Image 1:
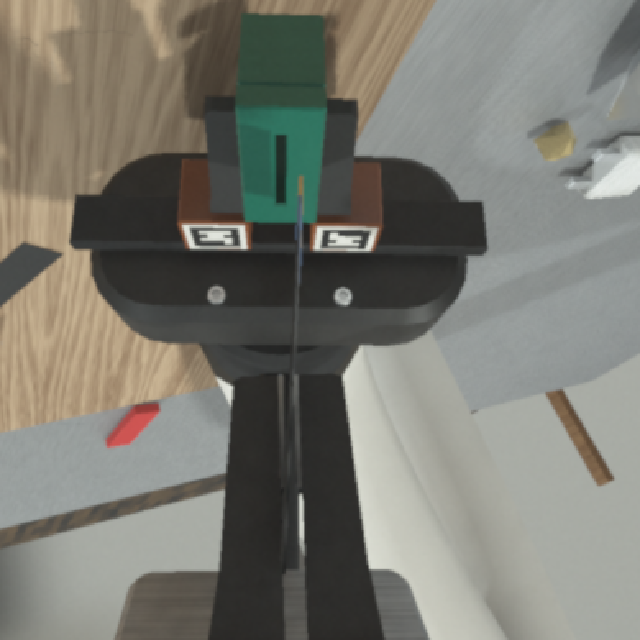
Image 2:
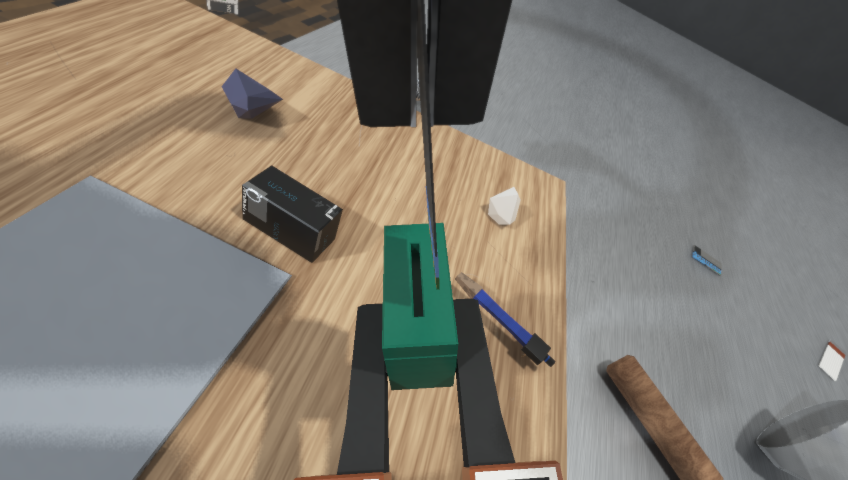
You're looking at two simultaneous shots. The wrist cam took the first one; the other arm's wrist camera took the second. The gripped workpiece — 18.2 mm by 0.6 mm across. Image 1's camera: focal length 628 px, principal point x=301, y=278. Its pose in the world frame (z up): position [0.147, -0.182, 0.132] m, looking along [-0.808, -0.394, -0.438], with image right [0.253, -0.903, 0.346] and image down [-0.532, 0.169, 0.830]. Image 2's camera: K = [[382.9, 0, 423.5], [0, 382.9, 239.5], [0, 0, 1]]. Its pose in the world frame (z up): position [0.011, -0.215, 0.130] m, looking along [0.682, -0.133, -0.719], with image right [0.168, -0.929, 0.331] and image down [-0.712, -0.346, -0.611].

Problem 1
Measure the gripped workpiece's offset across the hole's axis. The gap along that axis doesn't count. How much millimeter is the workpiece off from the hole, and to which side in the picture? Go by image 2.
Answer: 3.7 mm to the right
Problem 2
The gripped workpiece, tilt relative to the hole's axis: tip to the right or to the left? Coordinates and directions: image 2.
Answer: right
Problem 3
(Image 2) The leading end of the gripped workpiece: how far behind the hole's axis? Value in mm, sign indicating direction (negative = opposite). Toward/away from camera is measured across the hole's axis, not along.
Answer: 0.2
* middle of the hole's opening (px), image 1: x=280, y=172
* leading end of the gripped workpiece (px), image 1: x=300, y=208
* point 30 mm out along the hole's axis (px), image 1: x=277, y=319
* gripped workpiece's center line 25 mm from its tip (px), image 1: x=294, y=336
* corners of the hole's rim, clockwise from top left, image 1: x=274, y=135, x=286, y=135, x=285, y=204, x=275, y=204
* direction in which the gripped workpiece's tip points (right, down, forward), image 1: [0.04, -0.86, 0.50]
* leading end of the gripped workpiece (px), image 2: x=433, y=252
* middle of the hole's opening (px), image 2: x=416, y=276
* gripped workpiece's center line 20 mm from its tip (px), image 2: x=428, y=176
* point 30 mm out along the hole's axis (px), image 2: x=411, y=168
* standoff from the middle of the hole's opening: 8.1 mm
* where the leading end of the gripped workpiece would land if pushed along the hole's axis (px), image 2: x=433, y=275
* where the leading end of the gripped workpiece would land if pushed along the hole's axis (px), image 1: x=300, y=172
